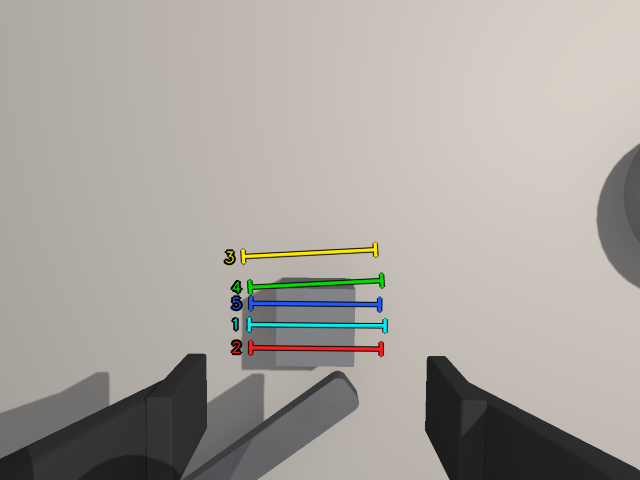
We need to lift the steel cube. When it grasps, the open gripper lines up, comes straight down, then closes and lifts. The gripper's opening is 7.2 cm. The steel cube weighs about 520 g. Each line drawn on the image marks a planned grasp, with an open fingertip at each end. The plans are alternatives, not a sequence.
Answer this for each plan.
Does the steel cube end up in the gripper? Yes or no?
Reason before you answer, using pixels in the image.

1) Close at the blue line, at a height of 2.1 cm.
Open fingertips: [250, 303] and [379, 304]
Way in: clear.
The fingers overlap it by 2.0 cm from their tips.
Width at the pads: 4.0 cm
Once gripped, the pads press on it head-on.
Weight: about 520 g
Center of mass: [315, 318], 0.9 cm horizontally from the middle of where it's gripped
The pads can hold that.
Answer: Yes

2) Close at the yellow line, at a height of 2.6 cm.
Open fingertips: [243, 256] and [375, 249]
Way in: clear.
Between the pads: nothing. They close 0.5 cm to the side of it.
Answer: No
